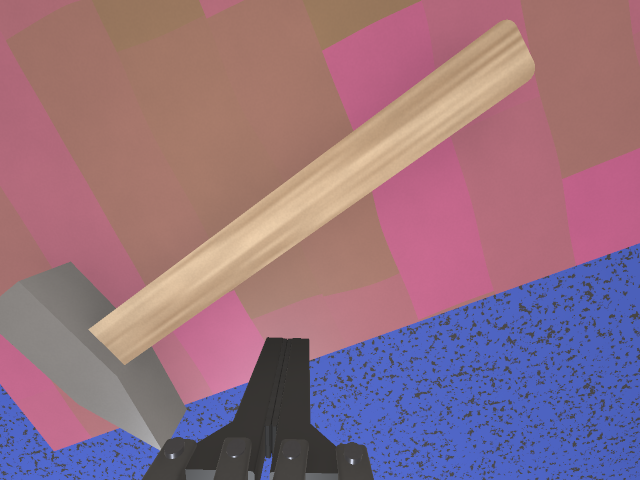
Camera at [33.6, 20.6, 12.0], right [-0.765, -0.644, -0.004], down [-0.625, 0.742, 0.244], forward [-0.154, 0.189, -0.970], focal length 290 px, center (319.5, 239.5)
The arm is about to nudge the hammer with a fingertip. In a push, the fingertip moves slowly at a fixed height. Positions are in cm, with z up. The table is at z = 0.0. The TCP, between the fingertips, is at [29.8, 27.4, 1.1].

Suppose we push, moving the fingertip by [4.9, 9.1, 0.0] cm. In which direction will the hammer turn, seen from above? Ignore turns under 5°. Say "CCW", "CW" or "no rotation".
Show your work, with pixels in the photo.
The push goes from [287, 350] to [82, 422].
In the photo, it goes mostly left.
The center of mass is at [114, 332].
The push's line passes below the center of mass.
Pushing left, below the center of mass, turns it clockwise.
Answer: CW

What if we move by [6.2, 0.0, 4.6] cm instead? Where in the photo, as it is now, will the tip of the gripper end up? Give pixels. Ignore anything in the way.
[65, 321]

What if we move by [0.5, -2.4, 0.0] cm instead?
[313, 303]

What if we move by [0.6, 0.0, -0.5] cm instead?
[278, 336]
